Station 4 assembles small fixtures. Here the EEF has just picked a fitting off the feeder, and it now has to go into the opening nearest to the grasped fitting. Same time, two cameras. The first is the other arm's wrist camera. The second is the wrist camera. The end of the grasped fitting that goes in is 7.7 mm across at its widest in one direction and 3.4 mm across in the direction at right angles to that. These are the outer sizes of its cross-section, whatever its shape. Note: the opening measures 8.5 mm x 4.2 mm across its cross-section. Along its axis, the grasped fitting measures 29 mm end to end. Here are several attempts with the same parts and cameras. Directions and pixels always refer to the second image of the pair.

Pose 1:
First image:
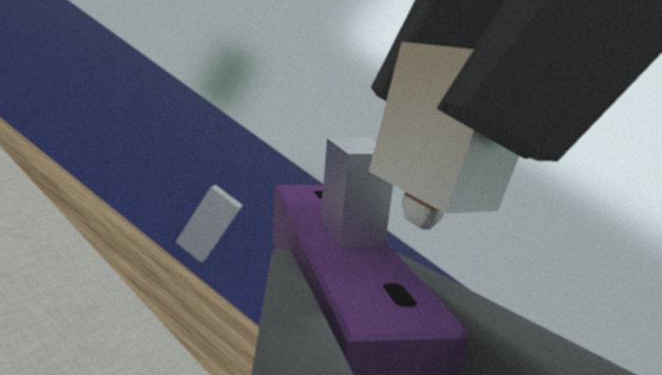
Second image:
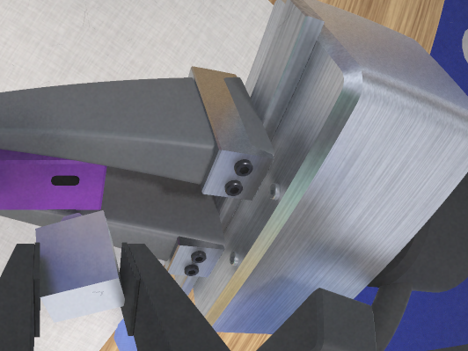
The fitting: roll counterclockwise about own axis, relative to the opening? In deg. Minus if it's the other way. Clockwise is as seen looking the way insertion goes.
17

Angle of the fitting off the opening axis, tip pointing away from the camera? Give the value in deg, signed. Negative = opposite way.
6

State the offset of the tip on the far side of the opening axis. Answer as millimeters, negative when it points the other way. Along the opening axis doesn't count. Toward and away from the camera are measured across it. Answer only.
-0.6
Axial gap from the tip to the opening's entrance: 15.4 mm

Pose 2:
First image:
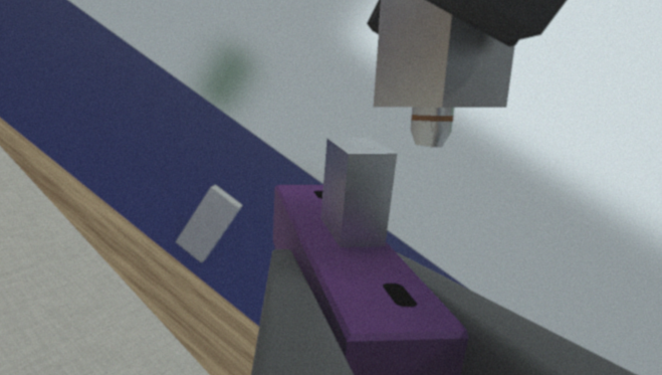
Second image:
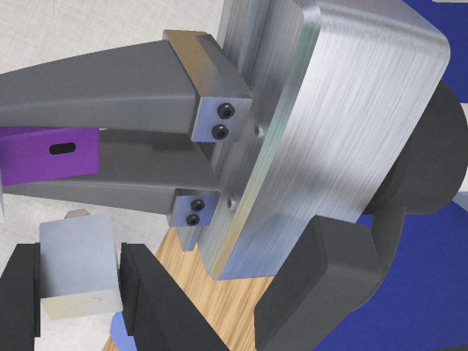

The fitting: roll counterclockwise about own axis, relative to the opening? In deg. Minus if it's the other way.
10

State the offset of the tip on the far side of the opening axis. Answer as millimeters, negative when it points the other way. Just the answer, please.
-1.3
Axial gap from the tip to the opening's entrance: 29.1 mm

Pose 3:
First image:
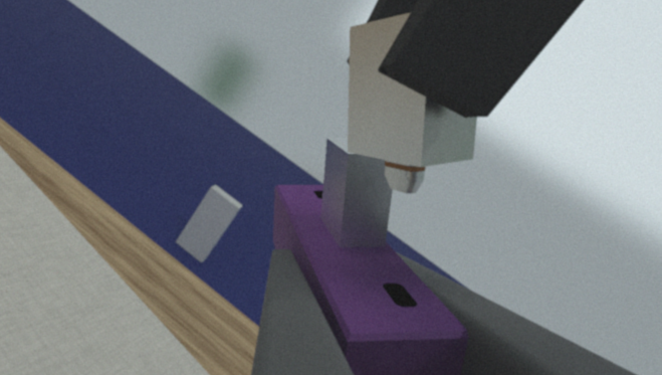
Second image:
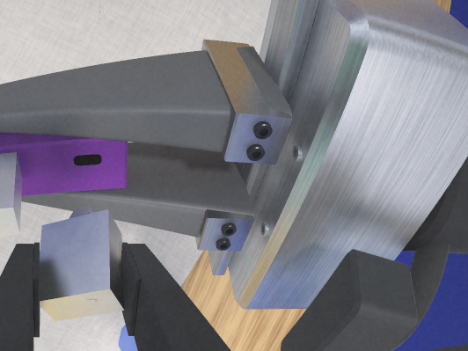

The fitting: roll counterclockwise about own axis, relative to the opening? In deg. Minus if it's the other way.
19

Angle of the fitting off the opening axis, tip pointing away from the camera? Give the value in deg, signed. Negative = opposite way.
-3

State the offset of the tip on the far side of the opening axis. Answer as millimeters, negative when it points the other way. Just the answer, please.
0.7
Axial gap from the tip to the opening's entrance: 20.3 mm

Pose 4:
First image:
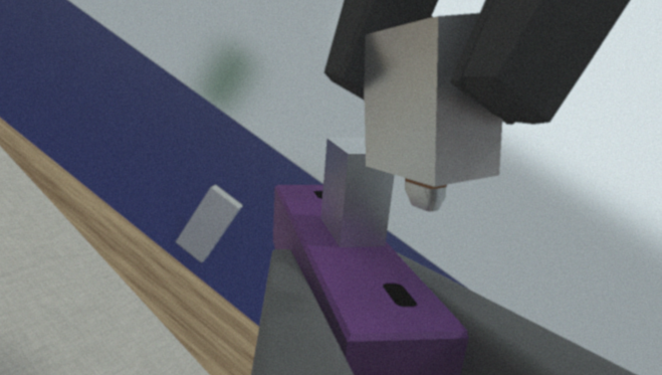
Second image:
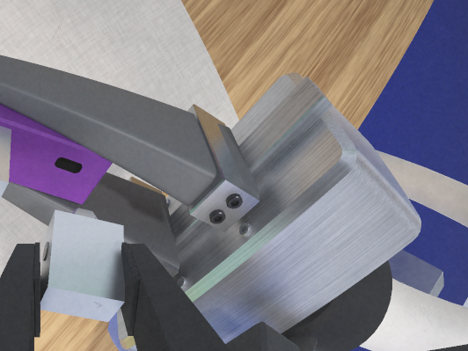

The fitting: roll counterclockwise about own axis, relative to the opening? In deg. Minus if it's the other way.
11

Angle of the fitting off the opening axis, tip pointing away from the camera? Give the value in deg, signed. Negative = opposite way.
-3

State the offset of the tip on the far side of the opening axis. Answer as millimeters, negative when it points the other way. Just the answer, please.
1.3
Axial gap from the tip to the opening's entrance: 19.1 mm

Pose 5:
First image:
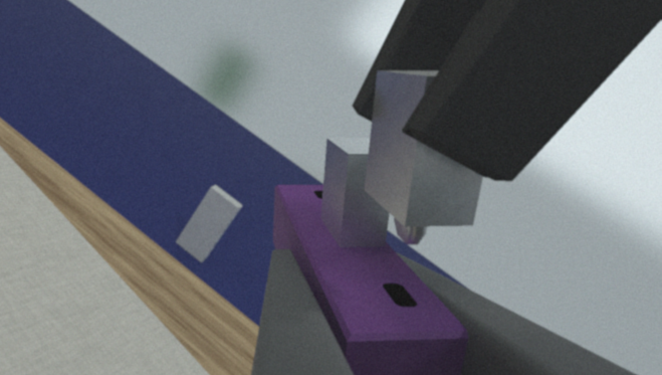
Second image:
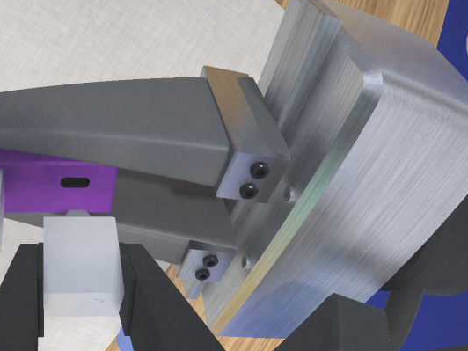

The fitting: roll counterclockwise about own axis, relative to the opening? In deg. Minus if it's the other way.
0

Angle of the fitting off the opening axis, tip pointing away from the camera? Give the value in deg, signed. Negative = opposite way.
0

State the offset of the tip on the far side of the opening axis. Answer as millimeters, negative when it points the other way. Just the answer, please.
0.0
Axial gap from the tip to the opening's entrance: 11.7 mm
